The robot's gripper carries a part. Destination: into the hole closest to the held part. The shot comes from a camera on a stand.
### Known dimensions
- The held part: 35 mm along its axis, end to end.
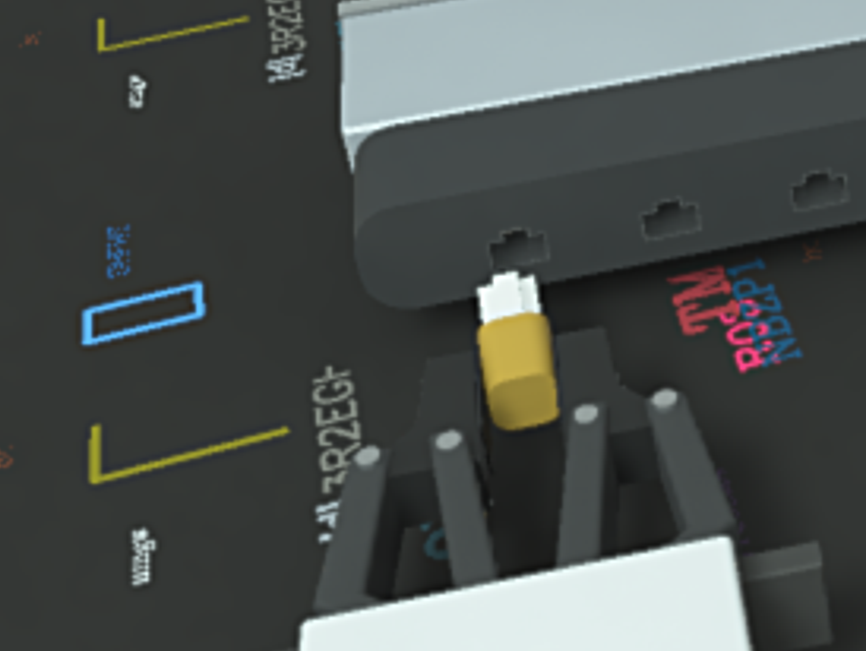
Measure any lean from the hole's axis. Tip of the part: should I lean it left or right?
Right.
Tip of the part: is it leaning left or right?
Left.
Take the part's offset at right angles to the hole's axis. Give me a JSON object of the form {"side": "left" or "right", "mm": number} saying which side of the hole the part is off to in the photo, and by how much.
{"side": "left", "mm": 2.9}
